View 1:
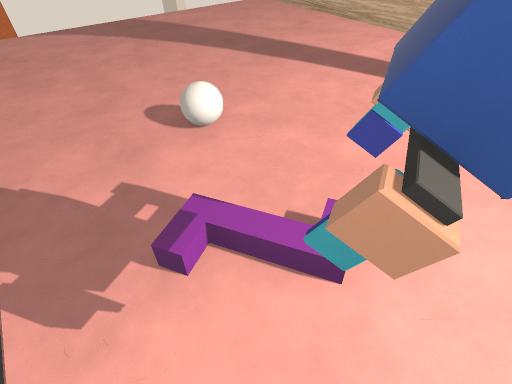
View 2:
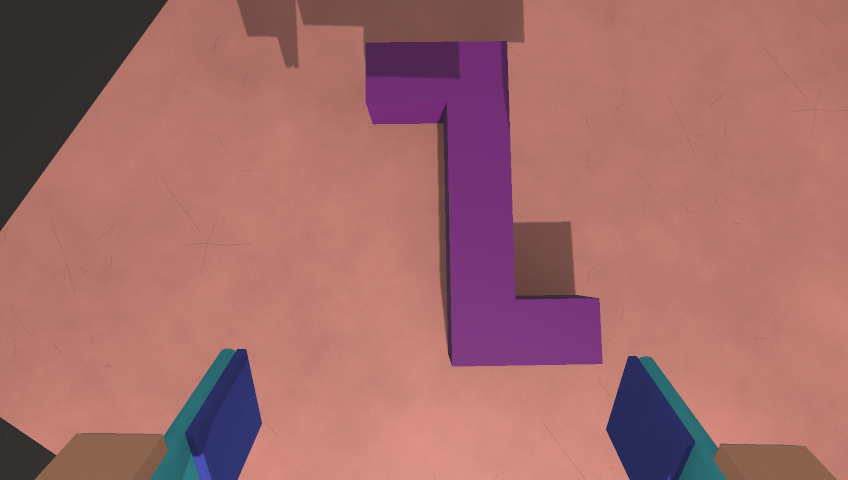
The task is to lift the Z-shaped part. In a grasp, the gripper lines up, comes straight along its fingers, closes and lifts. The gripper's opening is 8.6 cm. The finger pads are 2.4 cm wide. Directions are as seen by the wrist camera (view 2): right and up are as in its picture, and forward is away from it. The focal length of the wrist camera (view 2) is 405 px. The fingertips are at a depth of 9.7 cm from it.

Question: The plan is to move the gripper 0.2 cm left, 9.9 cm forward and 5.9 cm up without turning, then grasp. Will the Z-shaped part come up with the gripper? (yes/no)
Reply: yes

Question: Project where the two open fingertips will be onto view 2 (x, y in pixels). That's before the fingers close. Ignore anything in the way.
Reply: (336, 190) and (514, 193)

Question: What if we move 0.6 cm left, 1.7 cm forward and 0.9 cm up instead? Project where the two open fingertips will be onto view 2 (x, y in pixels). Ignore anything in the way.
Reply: (260, 331) and (567, 337)

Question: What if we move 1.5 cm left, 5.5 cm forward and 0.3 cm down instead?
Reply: (275, 341) and (505, 345)

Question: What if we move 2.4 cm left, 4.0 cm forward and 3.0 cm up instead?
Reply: (234, 254) and (489, 259)

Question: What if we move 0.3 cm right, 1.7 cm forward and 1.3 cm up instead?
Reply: (289, 319) and (596, 325)
